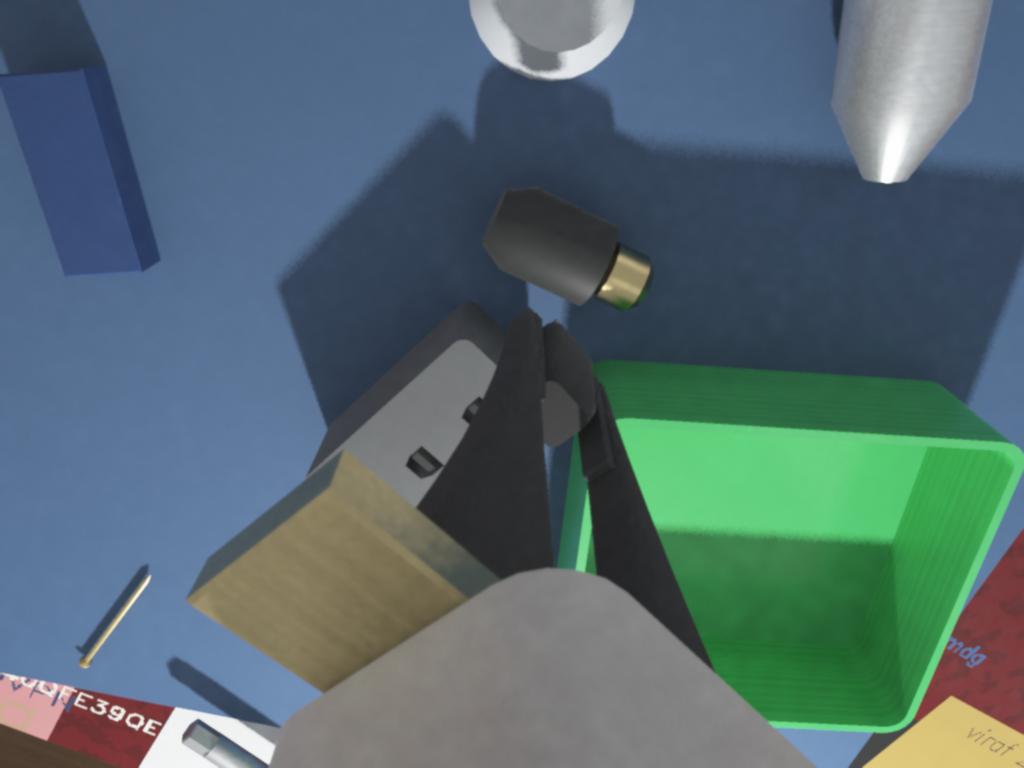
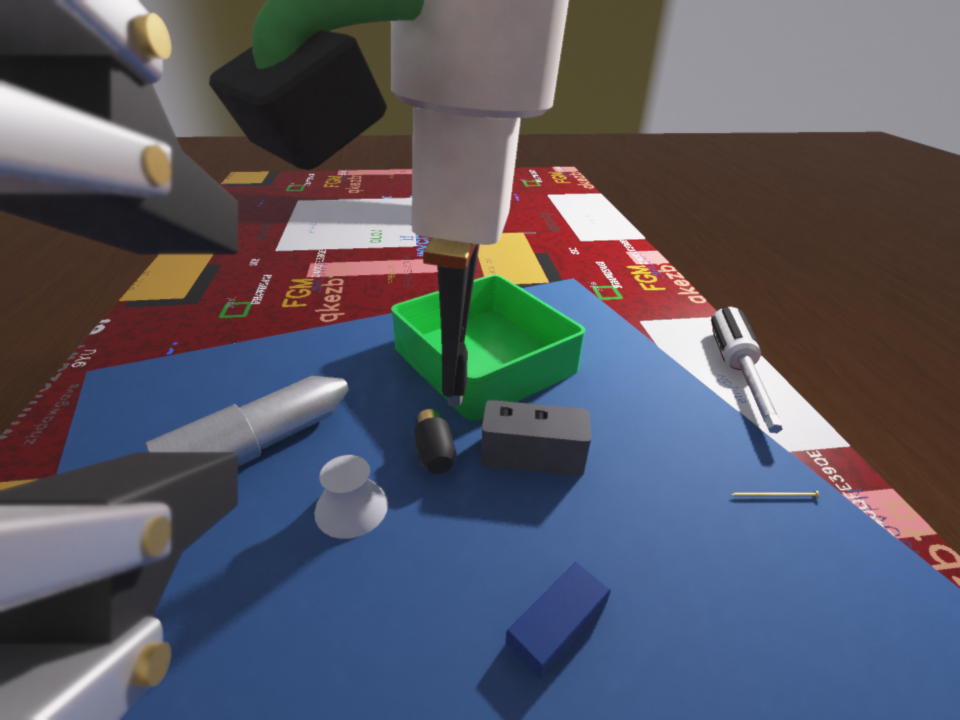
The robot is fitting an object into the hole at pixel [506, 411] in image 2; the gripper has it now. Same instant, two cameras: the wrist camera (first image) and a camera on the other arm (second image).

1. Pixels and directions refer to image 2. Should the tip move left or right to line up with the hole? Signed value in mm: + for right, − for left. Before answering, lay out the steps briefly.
Tip at (455, 401), hole at (506, 411)
Gap along the axis ≈ 8.6 mm
Pushed straight in, it lands at (455, 412)
Its miss has a component of 50.6 px left
Scale that way ≈ 1.63 px/mm
Offset = 50.6 / 1.63 = 31.0 mm
So: +31.0
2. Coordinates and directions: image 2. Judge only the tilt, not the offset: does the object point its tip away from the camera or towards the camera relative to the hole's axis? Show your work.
Tip at (455, 401)
20 mm back along its center line: (455, 377)
If it were straight, that would be at (455, 375)
The difference has a component of 1.9 px towards the camera
At about 1.07 px/mm, that's 1.9 / 1.07 = 1.8 mm
Its back end leans asin(1.8 / 20) = 5° that way, so its tip points away from the camera
So: Away
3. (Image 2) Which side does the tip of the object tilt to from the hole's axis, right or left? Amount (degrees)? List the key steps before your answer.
Tip at (455, 401)
20 mm back along its center line: (455, 377)
If it were straight, that would be at (455, 375)
The difference has a component of 0.4 px right
At about 1.73 px/mm, that's 0.4 / 1.73 = 0.2 mm
Its back end leans asin(0.2 / 20) = 1° that way, so its tip points left
So: 1 degree left
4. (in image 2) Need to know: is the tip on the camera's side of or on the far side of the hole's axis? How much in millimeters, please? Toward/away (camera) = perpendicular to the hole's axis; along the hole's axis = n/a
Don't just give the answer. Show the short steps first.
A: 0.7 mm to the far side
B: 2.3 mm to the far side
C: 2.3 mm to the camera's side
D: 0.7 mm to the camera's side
Image 2: tip at (455, 401), hole at (506, 411)
Image 1: tip at (555, 339), hole at (479, 415)
Let g be the gap along the axis, d the offset away from image 2's camera, and s the offset to the right in image 2
s ≈ -31.0 mm
In image 2 it looks 3.5 mm out along the axis: 0.75 g + 0.66 d + 0.04 s = 3.5
In image 1 it looks 16.4 mm across the axis (right is positive): 0.81 d - 0.59 s = 16.4
Solving: g = 8.4 mm, d = -2.3 mm
So: C
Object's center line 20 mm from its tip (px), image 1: (553, 370)
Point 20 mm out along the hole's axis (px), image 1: (476, 455)
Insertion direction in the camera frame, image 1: [0.00, -0.43, 0.90]
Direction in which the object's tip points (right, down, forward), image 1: [0.07, -0.38, 0.92]
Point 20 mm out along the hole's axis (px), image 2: (507, 386)
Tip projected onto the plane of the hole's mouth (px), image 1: (553, 326)
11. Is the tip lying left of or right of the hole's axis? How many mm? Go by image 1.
19.1 mm right
